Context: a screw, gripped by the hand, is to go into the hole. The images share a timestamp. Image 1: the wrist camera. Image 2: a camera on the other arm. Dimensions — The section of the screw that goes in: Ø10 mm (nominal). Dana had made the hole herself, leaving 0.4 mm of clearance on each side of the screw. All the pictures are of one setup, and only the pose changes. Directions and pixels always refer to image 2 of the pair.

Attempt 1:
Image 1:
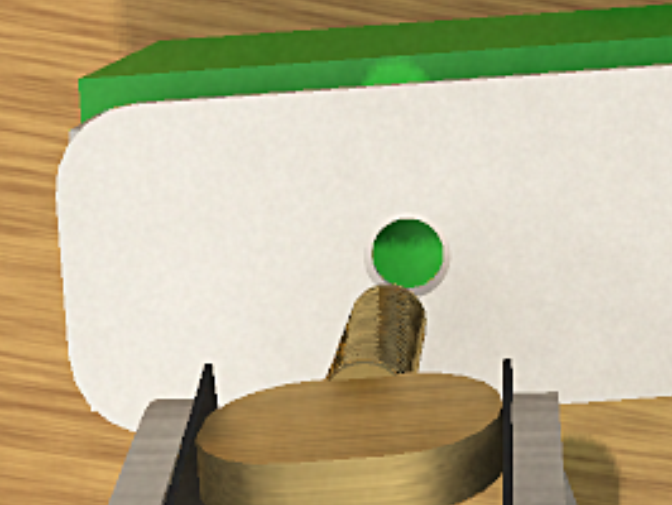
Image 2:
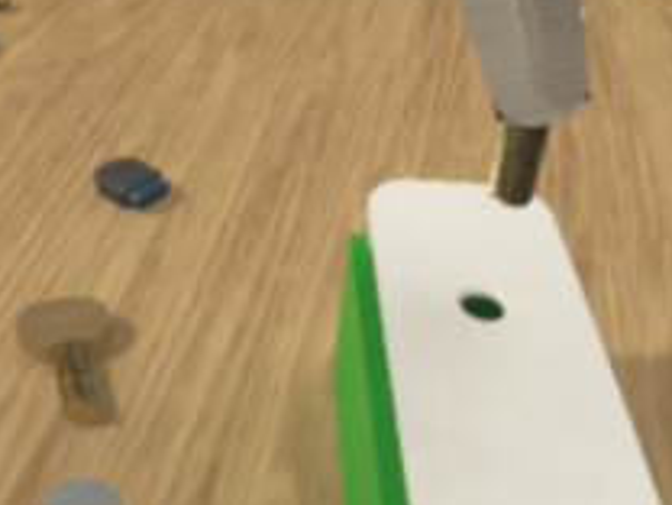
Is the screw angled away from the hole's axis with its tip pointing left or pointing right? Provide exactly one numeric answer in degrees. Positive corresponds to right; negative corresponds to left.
0
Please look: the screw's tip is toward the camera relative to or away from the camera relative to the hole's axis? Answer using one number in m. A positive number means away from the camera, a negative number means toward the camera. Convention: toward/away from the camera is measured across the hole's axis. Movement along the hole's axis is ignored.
0.0000

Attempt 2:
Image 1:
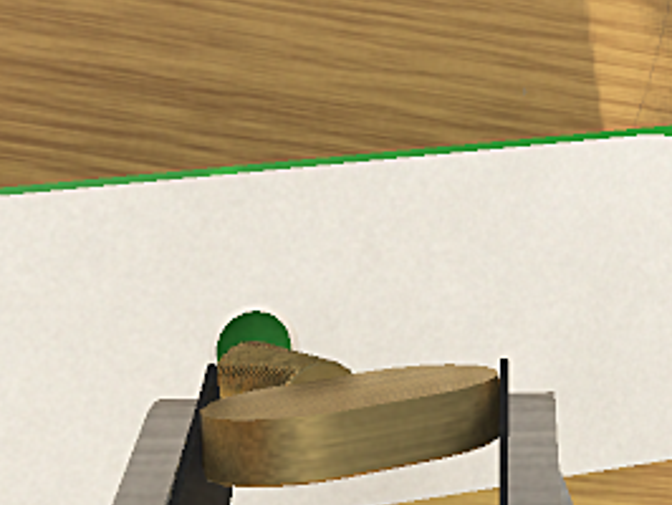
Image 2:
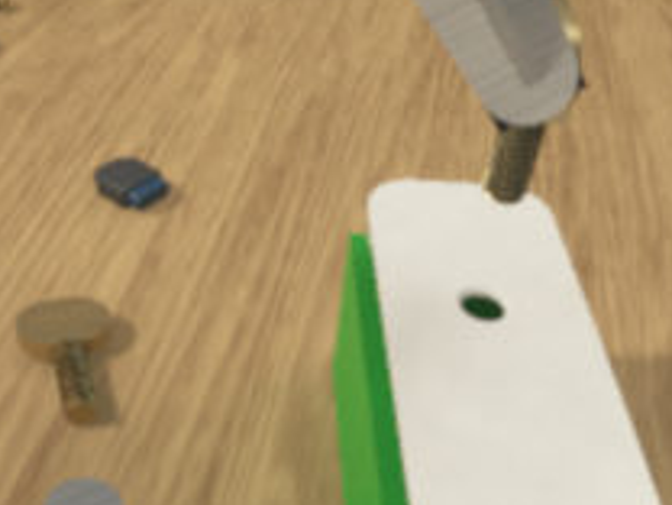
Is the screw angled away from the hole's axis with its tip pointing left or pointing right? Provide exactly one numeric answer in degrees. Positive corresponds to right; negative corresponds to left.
-2
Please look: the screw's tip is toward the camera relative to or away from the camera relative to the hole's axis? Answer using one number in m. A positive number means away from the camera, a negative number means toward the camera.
0.0017

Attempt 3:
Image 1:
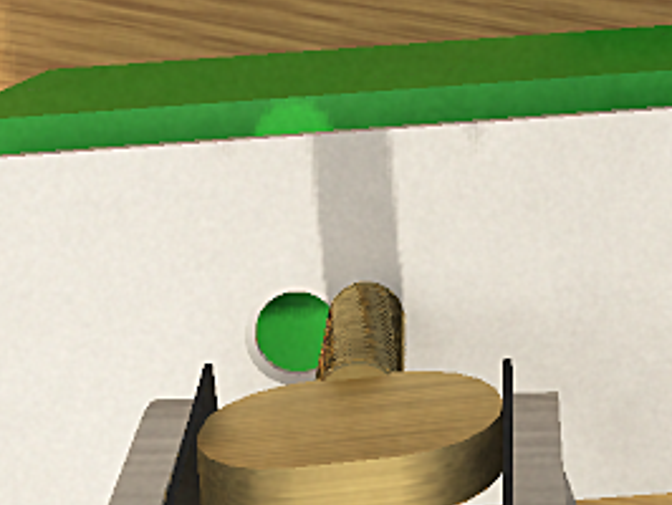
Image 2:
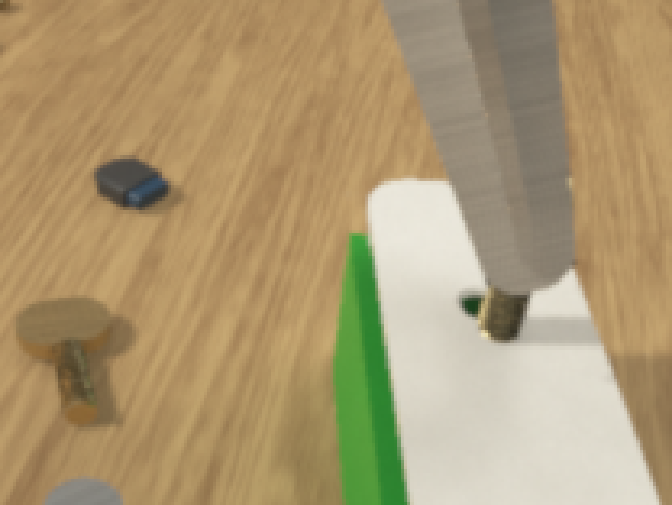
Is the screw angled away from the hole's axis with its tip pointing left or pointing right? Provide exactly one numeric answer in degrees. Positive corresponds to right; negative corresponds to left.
-1
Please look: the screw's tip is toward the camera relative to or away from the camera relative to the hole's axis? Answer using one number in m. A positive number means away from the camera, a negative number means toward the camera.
-0.0081

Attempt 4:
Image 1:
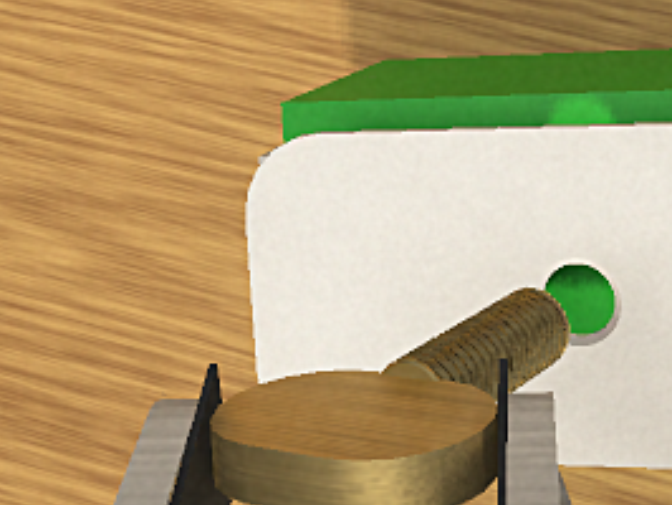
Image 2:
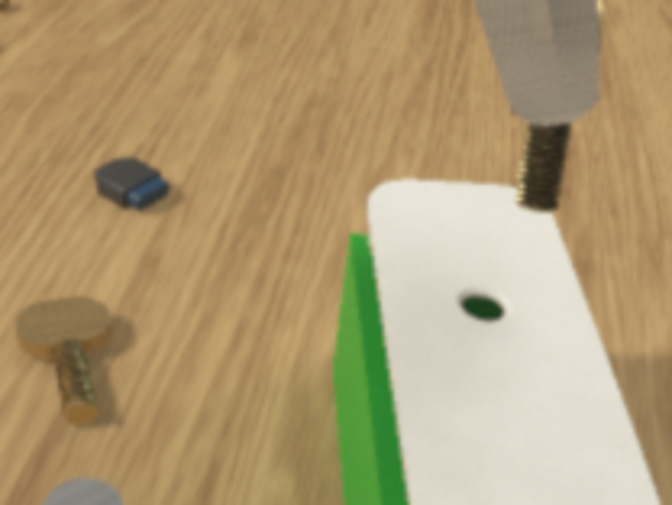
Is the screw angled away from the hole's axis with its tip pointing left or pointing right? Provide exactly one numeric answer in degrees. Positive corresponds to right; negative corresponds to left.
4

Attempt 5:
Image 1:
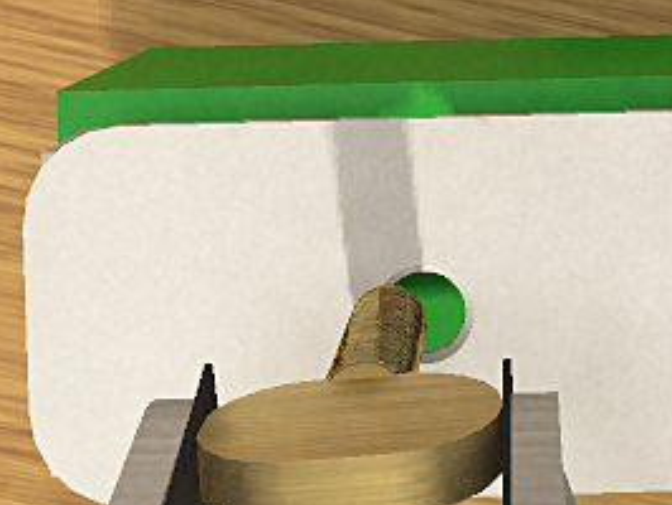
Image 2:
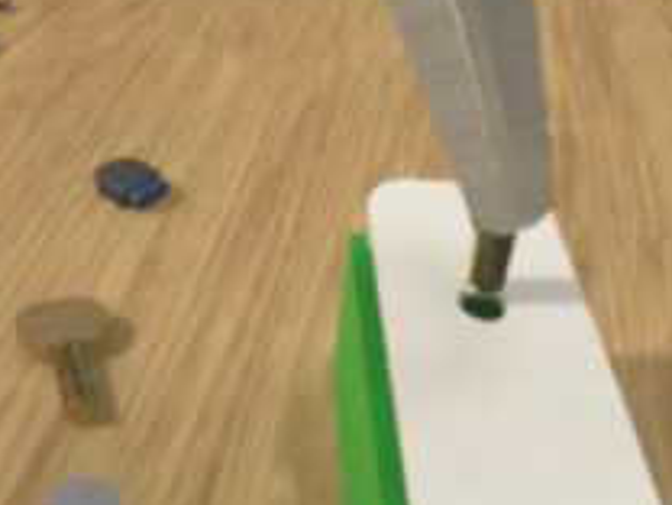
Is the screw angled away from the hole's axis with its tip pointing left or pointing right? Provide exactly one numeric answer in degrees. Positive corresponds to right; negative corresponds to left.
0
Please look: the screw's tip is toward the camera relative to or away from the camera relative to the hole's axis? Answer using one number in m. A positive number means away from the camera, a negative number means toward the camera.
0.0040

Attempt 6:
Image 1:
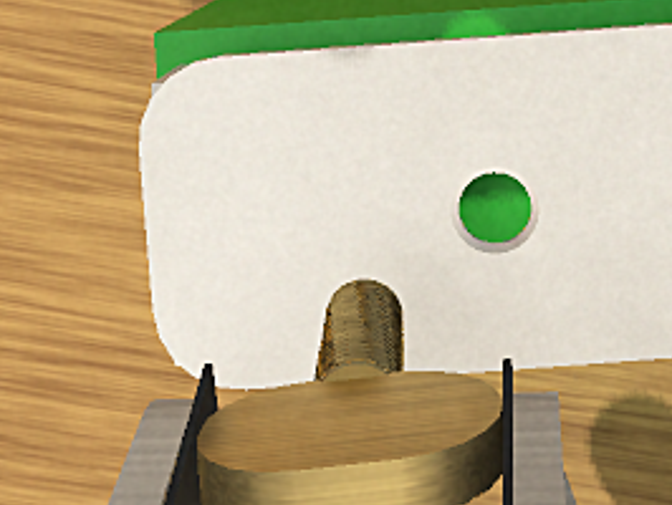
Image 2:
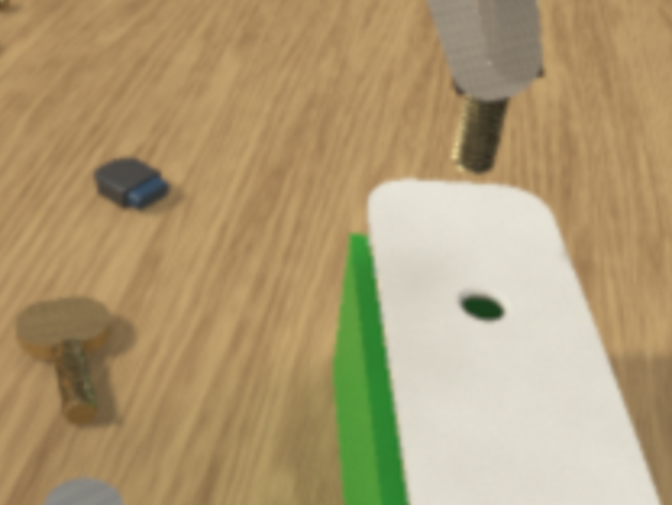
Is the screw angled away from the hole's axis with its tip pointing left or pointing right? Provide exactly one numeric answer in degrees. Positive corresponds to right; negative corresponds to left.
-1
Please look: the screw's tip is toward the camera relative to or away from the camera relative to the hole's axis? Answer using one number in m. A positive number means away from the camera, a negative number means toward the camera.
0.0142
